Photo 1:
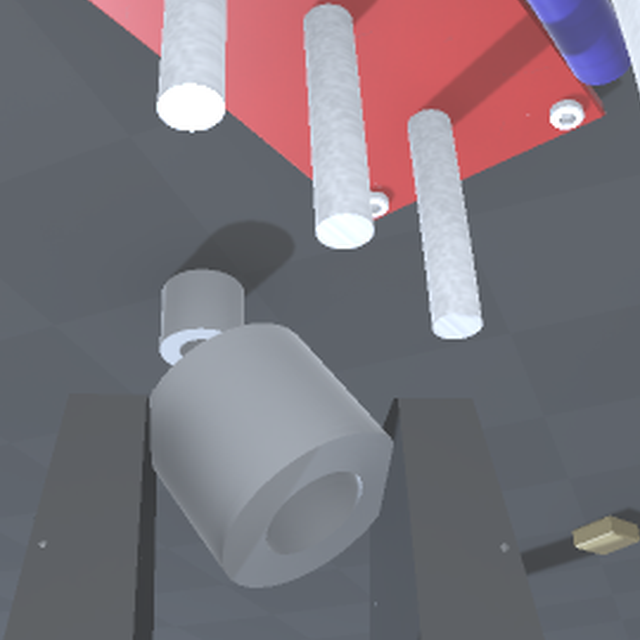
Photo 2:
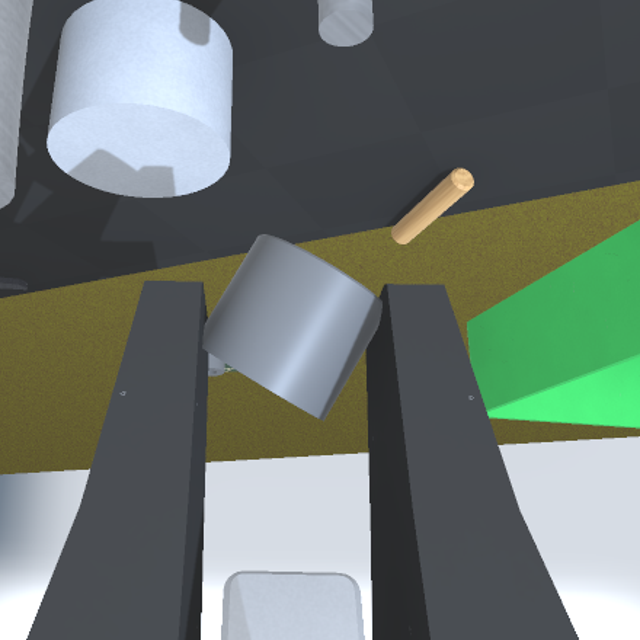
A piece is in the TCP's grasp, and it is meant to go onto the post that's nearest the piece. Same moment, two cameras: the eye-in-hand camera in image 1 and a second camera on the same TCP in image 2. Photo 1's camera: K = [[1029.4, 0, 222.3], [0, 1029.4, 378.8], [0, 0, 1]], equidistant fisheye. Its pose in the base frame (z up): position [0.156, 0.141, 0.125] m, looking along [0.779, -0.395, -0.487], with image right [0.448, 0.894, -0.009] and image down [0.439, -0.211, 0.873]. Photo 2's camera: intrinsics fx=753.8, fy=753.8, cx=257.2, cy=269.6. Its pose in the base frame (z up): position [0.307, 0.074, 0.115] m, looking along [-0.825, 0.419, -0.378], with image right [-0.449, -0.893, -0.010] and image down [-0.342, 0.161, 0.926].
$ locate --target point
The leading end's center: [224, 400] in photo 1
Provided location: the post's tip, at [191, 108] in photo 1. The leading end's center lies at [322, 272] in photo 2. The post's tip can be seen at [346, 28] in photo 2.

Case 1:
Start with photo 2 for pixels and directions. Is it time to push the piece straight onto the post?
No. Tilt the piece's rear end 31.9° to the right and 11.7° toward the viewer, pivoting on its leading end. Shift the piece 3.9 mm to the right. Then push it straight on.
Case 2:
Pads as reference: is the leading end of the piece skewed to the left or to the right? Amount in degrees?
Right, 30.2°
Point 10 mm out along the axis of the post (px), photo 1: [188, 176]
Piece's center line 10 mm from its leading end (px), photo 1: [283, 474]
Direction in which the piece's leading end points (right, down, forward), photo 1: [-0.50, -0.62, 0.61]
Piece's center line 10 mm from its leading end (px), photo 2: [279, 345]
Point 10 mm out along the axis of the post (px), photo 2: [348, 89]
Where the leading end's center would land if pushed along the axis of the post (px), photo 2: [317, 27]
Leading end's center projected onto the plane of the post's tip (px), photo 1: [227, 109]
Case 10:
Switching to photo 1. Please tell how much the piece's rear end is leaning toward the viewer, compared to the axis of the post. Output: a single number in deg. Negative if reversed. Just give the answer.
16.4
